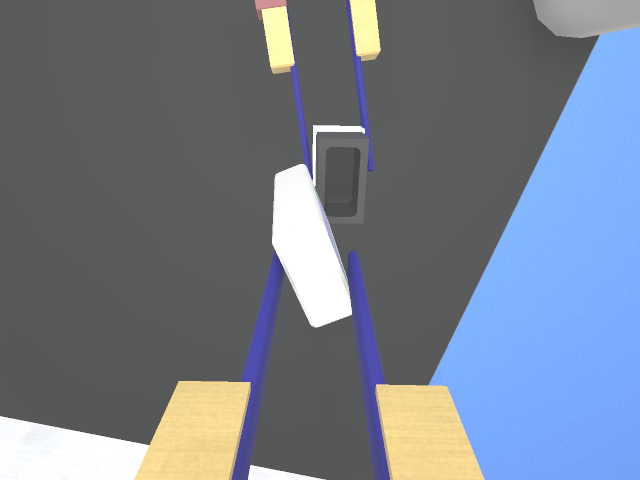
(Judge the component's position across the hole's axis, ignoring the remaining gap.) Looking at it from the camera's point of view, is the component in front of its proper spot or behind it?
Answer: behind

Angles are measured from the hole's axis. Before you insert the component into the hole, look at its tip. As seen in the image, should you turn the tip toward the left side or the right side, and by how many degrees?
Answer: The right side, 3 degrees

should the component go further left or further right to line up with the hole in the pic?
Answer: further right

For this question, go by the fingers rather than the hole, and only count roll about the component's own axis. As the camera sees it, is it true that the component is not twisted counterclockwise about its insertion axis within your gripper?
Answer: No

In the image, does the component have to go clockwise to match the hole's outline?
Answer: Yes.

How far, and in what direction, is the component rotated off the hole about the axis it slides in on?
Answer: 22 degrees counterclockwise

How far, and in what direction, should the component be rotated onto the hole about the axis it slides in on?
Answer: 22 degrees clockwise
